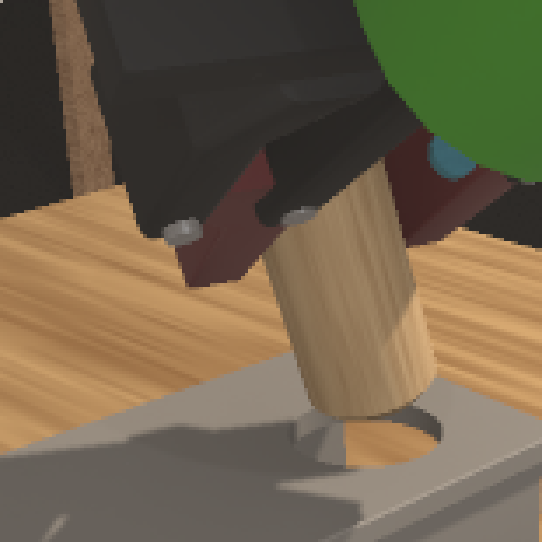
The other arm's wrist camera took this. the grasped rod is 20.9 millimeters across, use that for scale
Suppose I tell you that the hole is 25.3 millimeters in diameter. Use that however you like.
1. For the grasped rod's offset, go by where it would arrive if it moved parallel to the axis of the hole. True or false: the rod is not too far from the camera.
True
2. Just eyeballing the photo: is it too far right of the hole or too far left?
It's too far right.
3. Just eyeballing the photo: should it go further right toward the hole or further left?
It should go further left.
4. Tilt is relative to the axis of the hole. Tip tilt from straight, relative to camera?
7° away from the camera.
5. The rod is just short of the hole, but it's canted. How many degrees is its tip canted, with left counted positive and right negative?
-13°
